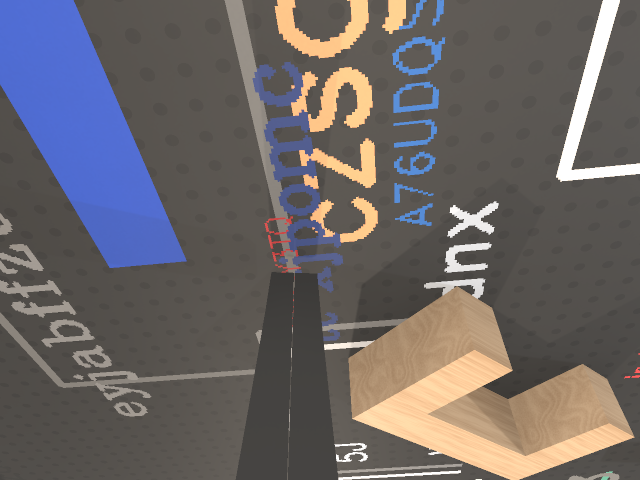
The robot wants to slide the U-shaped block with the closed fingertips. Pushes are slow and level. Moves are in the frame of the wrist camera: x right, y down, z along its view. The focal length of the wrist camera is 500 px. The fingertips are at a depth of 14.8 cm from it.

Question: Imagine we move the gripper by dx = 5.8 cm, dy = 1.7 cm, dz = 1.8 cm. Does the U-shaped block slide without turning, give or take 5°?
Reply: No
